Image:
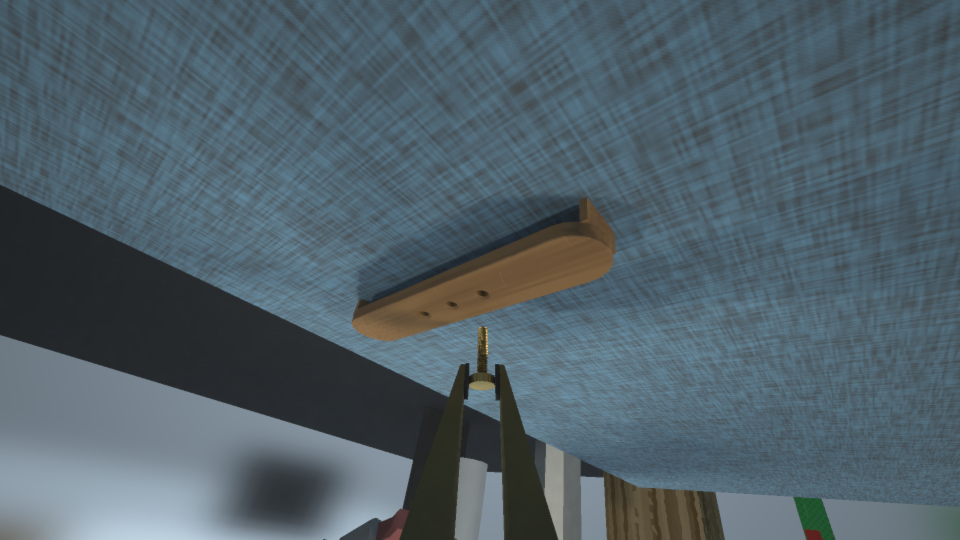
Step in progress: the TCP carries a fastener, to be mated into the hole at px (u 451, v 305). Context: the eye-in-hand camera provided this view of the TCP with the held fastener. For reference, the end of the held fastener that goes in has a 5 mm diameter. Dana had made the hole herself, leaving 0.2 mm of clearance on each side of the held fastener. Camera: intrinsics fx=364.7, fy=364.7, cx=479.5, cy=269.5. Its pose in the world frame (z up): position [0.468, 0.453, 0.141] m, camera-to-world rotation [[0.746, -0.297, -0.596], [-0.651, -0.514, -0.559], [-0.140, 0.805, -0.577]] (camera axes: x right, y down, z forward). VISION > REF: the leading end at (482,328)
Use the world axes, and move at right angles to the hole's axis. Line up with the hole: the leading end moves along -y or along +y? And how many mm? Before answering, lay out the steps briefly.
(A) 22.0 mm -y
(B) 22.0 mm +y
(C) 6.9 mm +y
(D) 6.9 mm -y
Move right ≈ -17.0 mm, along [0.68, -0.74, 0.00]
Move farther from the camera ≈ -13.9 mm, along [-0.74, -0.68, 0.00]
y: -17.0 × -0.74 + -13.9 × -0.68 = 22.0 mm
=> B
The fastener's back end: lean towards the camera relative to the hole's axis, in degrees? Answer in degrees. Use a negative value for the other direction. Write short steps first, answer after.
If it were straight, the fastener would be seen about 64° from end-on
It's seen about 62° from end-on
Its back end leans 64 - 62 = 2° closer to the camera, so its leading end points farther from the camera
=> 2
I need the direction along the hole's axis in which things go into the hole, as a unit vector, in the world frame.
[0.00, 0.00, -1.00]
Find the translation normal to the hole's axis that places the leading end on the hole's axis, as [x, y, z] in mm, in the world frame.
[-1.2, 21.9, 0.0]
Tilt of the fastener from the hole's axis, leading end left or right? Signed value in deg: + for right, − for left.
-7
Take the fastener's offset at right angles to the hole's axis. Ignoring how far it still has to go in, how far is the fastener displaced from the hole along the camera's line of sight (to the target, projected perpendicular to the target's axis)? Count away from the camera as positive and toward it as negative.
+13.9 mm
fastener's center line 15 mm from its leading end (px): (482,357)
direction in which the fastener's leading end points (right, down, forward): [0.02, -0.80, 0.60]
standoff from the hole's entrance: 2.0 mm
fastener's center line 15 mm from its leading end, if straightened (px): (478,357)
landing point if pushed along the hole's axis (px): (483,325)
